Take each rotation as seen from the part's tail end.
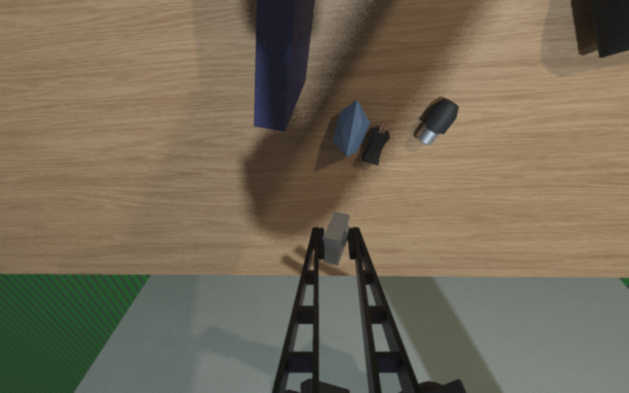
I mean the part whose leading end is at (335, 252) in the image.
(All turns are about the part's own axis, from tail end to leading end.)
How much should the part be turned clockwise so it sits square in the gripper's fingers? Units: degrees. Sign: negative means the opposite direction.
-19
